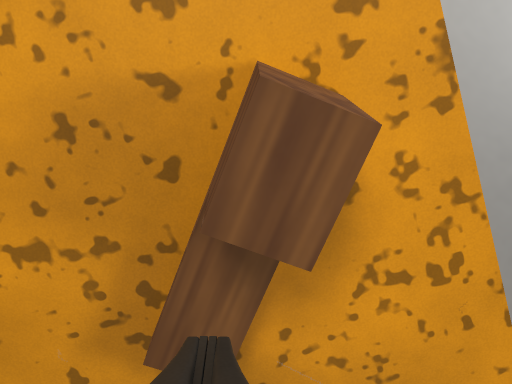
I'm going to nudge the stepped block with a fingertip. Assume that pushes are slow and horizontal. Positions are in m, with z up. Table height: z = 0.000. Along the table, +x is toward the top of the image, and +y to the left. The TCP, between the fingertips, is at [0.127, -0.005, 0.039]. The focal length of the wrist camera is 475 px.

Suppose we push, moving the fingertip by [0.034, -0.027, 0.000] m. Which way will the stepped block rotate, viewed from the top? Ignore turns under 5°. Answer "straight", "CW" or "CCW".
CCW

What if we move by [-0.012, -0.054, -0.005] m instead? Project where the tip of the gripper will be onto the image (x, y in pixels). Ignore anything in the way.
[412, 376]
